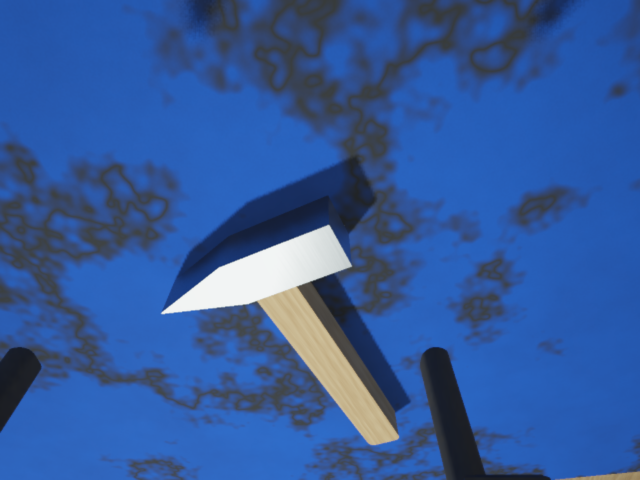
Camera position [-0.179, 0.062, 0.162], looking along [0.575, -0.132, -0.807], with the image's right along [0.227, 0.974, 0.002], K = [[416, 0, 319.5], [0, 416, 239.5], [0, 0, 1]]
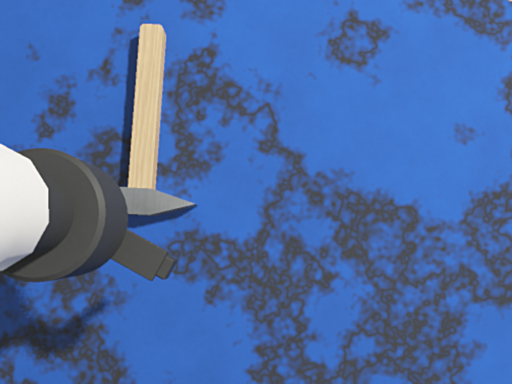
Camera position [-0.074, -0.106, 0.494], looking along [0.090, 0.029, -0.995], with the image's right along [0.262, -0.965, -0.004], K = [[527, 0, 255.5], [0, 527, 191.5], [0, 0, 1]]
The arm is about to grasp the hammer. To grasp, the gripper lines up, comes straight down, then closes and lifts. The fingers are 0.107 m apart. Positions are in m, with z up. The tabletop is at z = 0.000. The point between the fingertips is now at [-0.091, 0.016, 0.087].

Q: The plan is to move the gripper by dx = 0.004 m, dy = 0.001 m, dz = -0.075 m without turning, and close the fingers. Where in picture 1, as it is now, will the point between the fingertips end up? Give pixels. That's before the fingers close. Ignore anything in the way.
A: [266, 220]

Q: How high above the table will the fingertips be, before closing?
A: 0.011 m

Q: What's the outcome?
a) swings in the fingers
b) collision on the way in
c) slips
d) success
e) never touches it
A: c
